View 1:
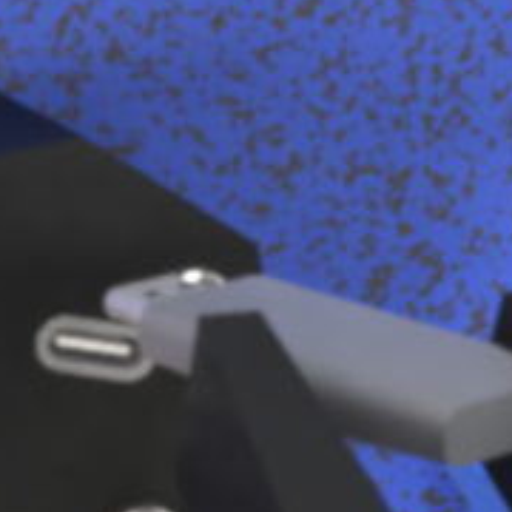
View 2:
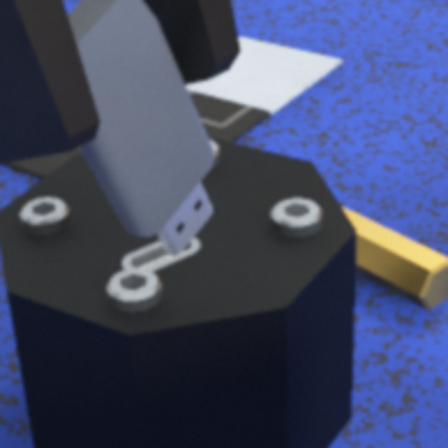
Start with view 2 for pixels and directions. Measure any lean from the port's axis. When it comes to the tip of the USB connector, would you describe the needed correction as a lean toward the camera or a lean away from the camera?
Toward

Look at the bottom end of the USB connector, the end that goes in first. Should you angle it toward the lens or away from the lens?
toward

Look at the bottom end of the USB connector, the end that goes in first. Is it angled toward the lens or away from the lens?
away

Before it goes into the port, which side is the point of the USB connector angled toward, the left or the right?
It's angled toward the right.

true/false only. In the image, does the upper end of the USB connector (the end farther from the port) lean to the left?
true

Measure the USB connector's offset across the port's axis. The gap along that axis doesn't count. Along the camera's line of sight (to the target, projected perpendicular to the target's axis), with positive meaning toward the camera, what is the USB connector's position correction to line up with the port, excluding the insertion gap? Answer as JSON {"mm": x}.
{"mm": -6.1}

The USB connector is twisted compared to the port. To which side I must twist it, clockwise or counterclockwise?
Clockwise

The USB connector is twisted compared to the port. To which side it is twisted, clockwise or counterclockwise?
Counterclockwise

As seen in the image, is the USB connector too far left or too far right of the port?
Too far right

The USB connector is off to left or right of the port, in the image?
Right

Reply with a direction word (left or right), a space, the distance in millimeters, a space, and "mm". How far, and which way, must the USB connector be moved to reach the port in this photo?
left 3.7 mm
